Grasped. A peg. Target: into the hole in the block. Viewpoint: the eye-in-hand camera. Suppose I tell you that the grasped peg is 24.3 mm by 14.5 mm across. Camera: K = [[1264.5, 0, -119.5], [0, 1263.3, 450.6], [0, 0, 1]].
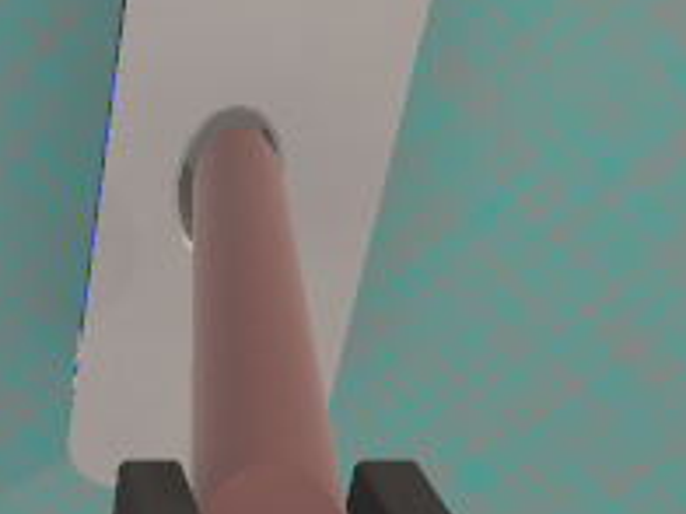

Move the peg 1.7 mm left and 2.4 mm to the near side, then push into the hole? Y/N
No. That move goes the wrong way. Turn the peg 13.6° clockwise, as seen from its rear end. Move the peg 1.7 mm left and 2.4 mm to the far side. Then push it straight in.
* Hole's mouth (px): (227, 186)
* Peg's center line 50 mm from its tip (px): (250, 333)
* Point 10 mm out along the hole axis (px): (228, 206)
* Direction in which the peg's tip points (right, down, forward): [0.21, -0.50, 0.84]
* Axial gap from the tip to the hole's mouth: 14.4 mm
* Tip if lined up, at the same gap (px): (229, 215)
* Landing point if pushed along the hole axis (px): (236, 171)
